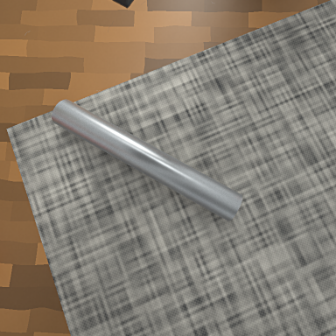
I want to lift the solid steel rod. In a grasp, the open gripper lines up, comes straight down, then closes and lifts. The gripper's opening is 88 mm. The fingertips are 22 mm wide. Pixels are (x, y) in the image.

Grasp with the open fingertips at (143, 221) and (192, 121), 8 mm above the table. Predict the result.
It's held firmly, and lifts cleanly.
